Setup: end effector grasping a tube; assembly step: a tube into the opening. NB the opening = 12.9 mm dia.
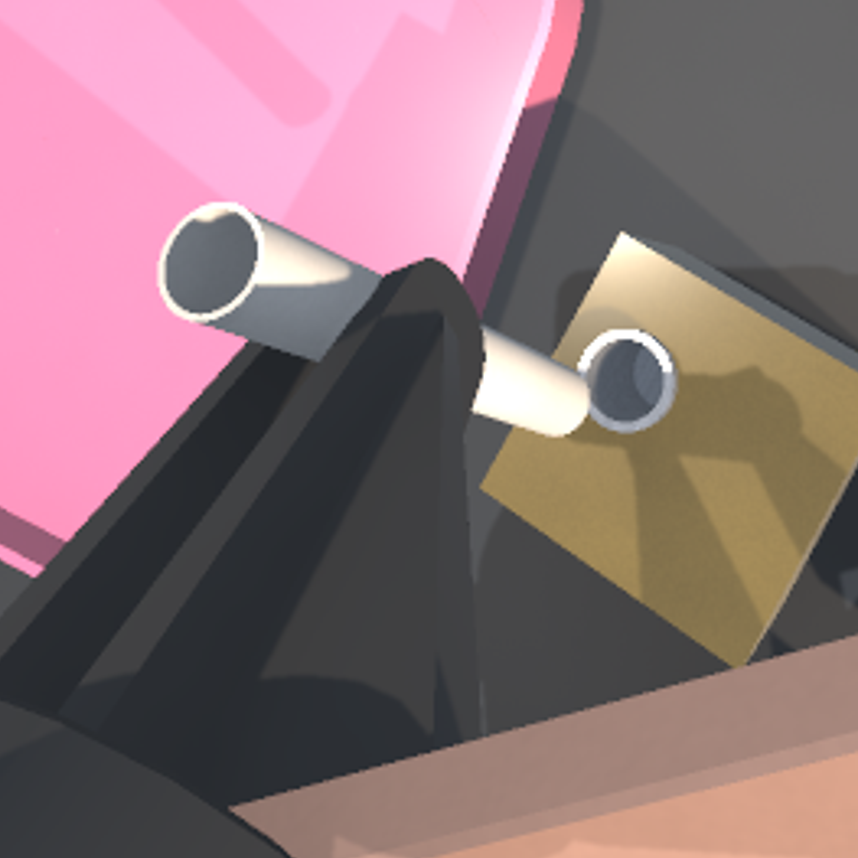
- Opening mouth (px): (624, 380)
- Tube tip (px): (556, 400)
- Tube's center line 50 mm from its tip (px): (418, 344)
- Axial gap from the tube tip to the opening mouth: 0.4 cm
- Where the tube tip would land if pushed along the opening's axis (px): (564, 398)
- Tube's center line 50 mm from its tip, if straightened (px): (423, 425)
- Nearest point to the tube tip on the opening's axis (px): (617, 381)
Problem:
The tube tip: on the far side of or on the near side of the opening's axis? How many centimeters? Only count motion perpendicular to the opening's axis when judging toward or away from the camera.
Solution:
Far side, 1.0 cm
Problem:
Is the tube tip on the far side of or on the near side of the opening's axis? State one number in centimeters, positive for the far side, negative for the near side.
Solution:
1.0
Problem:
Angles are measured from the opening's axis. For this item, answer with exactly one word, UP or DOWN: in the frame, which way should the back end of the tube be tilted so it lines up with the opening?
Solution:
DOWN
